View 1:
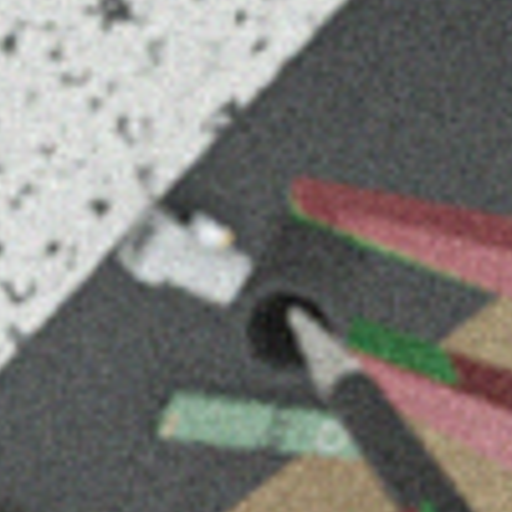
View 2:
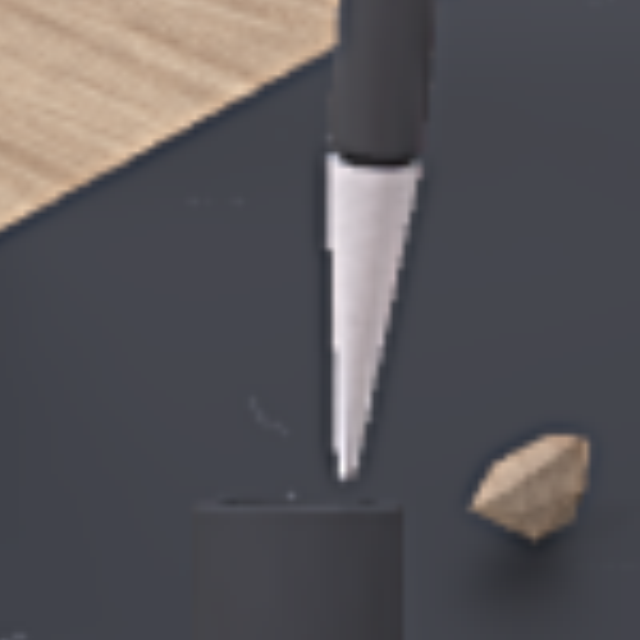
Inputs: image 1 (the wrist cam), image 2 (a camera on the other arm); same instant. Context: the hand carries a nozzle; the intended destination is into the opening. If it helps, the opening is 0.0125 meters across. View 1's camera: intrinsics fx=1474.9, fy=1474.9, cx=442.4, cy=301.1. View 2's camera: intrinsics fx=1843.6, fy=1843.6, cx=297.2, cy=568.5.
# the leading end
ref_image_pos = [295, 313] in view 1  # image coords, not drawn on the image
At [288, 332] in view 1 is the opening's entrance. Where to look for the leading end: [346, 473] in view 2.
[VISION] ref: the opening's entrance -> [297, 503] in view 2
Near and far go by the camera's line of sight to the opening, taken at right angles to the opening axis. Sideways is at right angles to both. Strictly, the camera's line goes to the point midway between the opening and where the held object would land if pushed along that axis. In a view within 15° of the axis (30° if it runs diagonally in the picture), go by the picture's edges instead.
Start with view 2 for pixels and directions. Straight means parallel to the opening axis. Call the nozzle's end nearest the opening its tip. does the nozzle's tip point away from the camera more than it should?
yes

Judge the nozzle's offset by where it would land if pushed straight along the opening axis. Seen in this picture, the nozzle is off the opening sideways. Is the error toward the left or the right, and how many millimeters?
Toward the right, 4.0 mm

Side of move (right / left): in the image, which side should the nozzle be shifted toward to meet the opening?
Left

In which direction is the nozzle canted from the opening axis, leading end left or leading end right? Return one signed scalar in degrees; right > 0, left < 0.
-4
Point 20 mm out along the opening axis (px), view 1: [270, 382]
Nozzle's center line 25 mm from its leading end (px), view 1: [348, 388]
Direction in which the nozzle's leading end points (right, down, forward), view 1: [-0.36, -0.38, 0.85]
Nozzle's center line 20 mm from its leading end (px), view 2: [367, 235]
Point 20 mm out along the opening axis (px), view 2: [297, 255]
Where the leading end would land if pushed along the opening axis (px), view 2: [346, 503]
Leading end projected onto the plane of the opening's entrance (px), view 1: [297, 308]

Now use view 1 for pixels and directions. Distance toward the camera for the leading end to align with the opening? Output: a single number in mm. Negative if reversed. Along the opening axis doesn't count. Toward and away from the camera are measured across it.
-4.0

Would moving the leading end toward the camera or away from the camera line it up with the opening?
Away
